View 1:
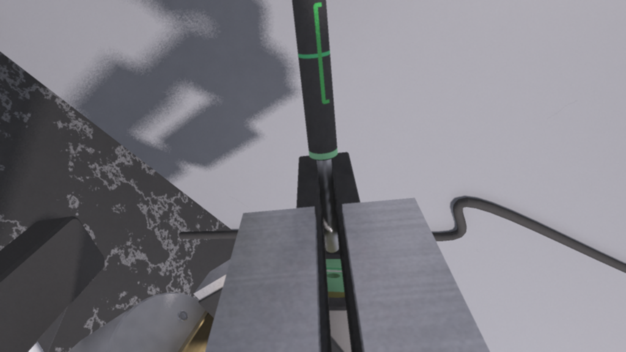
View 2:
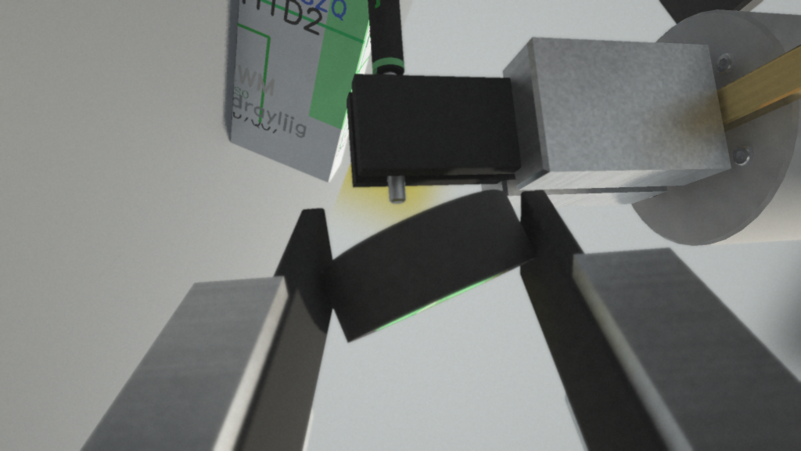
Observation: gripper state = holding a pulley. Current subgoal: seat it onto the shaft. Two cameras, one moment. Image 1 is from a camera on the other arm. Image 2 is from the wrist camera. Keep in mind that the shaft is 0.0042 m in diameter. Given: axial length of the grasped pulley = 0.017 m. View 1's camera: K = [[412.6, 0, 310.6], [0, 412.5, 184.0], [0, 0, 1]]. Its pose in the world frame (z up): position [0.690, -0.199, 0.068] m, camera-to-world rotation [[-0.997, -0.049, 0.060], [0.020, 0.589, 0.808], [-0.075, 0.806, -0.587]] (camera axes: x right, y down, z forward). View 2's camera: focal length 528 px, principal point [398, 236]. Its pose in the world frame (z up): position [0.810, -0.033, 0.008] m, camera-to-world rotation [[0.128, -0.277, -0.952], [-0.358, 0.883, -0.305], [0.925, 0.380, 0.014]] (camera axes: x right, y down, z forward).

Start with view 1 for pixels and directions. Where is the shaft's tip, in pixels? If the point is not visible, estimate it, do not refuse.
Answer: [332, 249]
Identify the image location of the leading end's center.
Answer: [333, 275]
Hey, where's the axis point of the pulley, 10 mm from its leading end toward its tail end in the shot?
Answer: [333, 304]
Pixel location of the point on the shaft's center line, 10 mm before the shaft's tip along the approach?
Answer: [334, 274]
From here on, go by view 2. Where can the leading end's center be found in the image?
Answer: [412, 235]
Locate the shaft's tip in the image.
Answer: [397, 202]
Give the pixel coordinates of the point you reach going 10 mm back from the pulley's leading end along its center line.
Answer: [429, 272]
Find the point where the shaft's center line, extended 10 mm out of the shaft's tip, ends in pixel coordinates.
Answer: [400, 243]
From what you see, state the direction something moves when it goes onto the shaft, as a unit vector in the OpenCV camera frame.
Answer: [-0.07, -0.99, 0.16]
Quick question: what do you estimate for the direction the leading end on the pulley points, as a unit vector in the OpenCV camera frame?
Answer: [-0.41, -0.90, 0.16]
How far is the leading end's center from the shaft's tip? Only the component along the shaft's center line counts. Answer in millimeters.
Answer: 8.2 mm
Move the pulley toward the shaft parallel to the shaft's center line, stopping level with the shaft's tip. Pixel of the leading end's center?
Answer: [409, 202]
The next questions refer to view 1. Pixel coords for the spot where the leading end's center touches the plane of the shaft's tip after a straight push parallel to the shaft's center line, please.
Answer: [331, 255]
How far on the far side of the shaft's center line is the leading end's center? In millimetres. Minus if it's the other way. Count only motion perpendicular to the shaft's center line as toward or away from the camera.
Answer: -2.9
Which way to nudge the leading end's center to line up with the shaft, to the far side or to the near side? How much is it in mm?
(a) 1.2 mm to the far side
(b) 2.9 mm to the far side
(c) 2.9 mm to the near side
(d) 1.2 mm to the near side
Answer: b
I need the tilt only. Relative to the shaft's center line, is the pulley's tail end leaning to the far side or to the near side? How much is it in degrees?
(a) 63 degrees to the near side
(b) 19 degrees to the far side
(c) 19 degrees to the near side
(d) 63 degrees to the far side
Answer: c
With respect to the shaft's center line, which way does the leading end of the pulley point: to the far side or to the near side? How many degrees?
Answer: 19 degrees to the far side
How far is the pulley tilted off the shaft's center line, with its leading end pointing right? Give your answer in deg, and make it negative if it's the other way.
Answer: 5
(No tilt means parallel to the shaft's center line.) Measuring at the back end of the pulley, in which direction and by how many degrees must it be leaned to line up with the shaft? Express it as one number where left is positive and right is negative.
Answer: -5°
